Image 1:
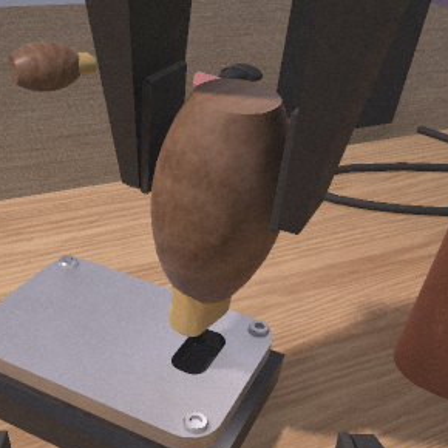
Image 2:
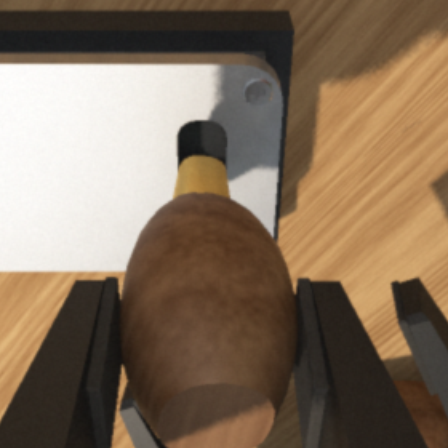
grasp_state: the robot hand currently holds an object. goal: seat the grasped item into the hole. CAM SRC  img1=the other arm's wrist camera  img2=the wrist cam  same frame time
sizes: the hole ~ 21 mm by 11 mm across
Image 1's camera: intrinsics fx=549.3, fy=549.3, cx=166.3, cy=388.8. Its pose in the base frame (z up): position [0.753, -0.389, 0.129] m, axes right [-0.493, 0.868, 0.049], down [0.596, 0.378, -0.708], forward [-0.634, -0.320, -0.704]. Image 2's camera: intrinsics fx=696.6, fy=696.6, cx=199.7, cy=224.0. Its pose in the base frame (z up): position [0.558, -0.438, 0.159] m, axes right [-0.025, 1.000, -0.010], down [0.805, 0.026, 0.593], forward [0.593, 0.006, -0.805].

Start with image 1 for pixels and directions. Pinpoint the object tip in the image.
(199, 315)

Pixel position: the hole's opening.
(199, 350)

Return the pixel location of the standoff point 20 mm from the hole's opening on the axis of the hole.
(205, 293)

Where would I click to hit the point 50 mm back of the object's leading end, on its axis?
(231, 132)

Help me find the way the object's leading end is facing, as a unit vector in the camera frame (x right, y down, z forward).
[-0.09, 0.67, 0.74]

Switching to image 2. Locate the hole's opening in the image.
(201, 161)

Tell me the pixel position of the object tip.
(196, 193)

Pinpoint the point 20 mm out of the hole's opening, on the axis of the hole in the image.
(201, 213)

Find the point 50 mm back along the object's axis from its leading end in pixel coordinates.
(212, 383)

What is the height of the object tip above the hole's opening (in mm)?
12 mm

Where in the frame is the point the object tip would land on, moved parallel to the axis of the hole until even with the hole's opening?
(197, 163)

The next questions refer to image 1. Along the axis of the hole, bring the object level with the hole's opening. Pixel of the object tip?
(195, 350)

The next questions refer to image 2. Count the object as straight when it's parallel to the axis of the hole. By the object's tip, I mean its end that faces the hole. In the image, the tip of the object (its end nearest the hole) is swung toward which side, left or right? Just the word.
left

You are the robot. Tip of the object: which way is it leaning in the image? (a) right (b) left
b

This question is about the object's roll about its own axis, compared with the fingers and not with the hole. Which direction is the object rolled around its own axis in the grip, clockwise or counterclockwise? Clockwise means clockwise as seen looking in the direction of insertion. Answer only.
clockwise

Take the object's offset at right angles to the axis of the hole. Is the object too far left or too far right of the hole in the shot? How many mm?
Left, 1 mm

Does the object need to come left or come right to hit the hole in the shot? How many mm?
Right, 1 mm

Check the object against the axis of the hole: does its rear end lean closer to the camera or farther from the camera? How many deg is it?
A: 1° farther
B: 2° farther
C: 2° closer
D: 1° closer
B

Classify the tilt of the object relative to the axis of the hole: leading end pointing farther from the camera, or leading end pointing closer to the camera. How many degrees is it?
closer, 2°

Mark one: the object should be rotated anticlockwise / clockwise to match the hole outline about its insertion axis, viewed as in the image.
anticlockwise

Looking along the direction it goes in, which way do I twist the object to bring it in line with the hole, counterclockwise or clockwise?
Twist it 11° counterclockwise.
